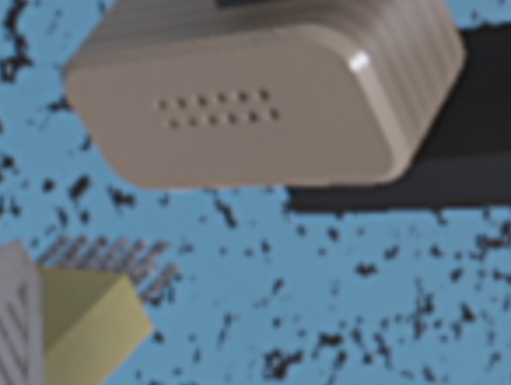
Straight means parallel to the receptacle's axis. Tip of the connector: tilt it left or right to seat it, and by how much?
Left by 9°
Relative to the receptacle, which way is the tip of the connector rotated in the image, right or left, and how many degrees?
Right, 9 degrees
